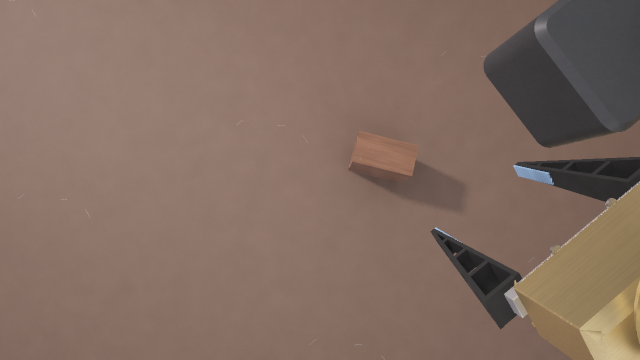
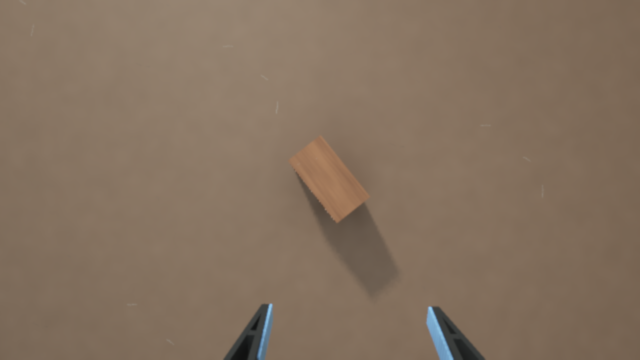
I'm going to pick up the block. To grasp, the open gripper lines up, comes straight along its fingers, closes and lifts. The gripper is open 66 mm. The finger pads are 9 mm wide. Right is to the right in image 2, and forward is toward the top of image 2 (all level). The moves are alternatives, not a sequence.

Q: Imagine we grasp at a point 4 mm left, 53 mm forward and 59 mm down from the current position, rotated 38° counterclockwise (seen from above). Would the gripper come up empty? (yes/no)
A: yes

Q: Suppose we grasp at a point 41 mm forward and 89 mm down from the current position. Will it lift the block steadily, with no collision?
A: No.
